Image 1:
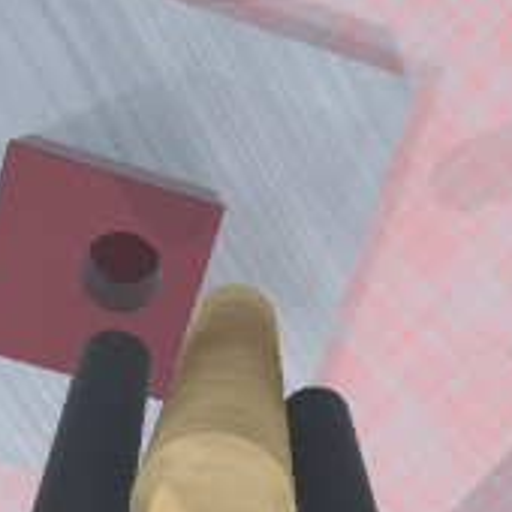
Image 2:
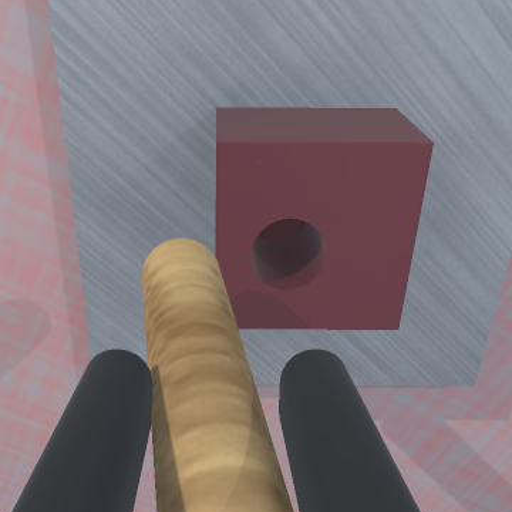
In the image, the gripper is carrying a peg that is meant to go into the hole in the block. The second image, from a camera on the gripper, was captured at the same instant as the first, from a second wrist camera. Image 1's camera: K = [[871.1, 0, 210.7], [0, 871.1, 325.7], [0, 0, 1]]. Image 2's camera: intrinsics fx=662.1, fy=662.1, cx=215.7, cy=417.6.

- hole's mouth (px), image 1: (121, 272)
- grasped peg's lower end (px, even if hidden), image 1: (235, 323)
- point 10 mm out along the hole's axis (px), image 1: (118, 283)
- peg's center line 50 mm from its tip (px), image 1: (225, 406)
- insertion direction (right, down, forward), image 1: [-0.06, -0.25, 0.97]
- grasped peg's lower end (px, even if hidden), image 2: (180, 272)
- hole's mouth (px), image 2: (288, 255)
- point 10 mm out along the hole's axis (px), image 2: (292, 274)
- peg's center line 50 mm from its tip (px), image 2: (207, 418)
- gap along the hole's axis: 1.10 cm
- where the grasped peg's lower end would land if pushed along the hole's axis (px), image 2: (182, 251)
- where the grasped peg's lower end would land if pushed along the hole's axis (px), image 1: (230, 309)

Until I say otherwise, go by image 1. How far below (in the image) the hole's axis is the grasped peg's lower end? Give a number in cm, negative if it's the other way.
0.75

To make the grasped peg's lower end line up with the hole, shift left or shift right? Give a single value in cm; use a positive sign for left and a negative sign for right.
2.11

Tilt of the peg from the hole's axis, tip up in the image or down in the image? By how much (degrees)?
down, 1.9 deg

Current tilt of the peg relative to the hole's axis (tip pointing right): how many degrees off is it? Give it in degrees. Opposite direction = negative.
6.4

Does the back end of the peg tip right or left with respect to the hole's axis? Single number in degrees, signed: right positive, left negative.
-6.4

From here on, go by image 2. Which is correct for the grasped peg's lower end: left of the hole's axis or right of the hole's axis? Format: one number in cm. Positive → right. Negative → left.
-2.23

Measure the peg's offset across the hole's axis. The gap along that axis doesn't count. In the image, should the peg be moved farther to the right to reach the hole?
Yes

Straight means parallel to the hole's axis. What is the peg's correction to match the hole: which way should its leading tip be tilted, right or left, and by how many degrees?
Right, 6.6 degrees

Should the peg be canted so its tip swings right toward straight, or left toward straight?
Right
